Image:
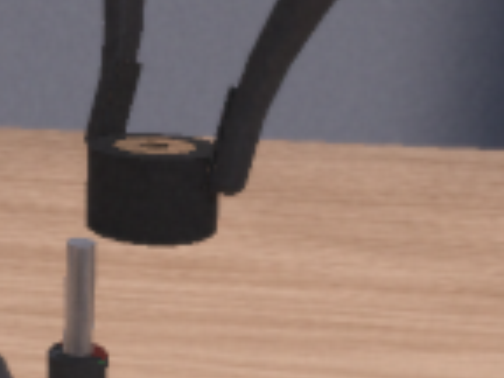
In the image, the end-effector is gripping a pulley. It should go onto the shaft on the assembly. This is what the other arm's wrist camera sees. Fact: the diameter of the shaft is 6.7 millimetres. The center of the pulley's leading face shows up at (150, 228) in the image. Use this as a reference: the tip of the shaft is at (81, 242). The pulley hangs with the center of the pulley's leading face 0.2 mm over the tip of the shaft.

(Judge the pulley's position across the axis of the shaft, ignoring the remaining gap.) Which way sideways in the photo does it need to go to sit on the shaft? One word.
left
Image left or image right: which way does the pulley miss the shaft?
Image right
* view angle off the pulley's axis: 74°
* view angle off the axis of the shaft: 74°
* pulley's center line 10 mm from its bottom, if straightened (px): (152, 186)
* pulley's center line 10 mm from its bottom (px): (152, 186)
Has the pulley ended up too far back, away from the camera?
Yes
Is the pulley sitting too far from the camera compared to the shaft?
Yes
